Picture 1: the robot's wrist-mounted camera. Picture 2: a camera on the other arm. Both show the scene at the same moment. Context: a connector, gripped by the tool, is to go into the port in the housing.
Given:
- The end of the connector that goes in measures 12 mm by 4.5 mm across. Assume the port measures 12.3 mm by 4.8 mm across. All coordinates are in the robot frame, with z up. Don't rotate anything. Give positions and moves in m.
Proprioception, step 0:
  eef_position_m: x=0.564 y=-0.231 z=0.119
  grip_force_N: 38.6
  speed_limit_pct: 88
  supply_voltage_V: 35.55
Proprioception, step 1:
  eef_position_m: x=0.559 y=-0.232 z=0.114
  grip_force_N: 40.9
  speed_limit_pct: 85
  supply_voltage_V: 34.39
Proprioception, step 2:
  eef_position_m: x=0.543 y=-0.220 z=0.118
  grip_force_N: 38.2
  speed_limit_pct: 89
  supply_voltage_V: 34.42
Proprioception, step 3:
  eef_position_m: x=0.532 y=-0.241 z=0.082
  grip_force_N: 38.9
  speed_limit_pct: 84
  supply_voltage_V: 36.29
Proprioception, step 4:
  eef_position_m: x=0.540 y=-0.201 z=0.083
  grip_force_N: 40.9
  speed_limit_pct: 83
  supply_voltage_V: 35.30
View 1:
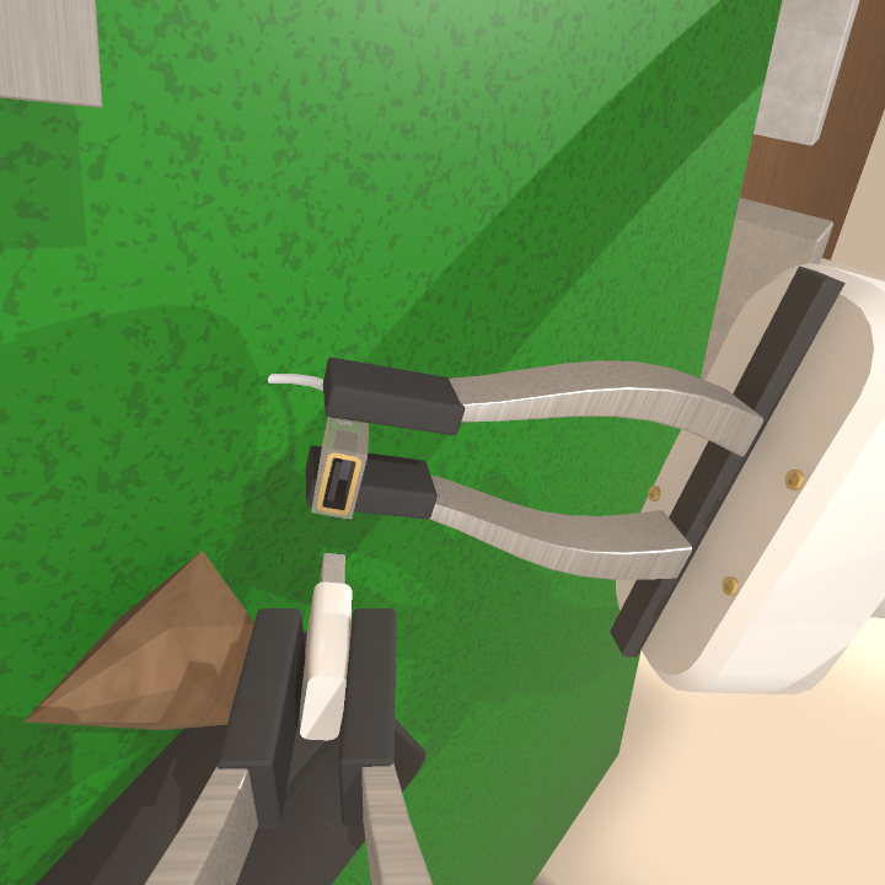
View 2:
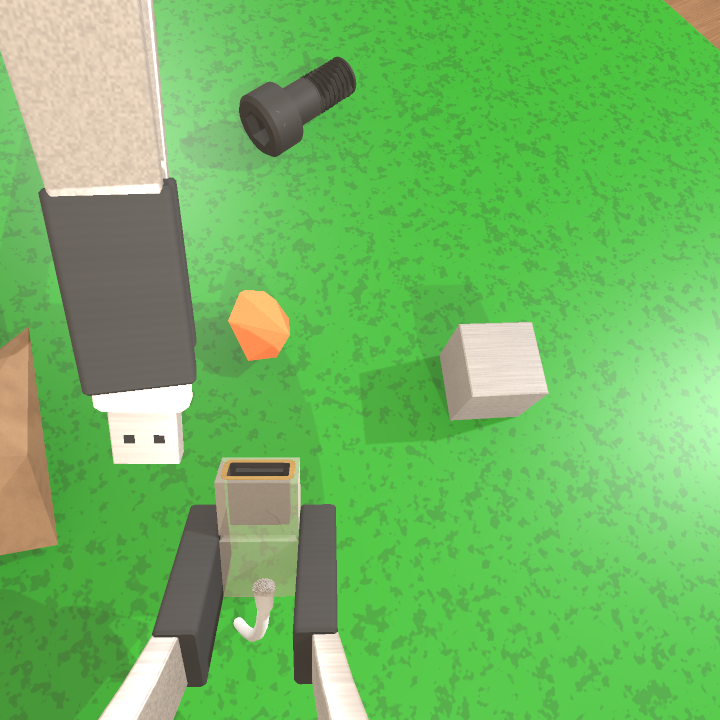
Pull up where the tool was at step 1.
x=0.559 y=-0.232 z=0.114
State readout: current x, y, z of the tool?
x=0.540 y=-0.201 z=0.083
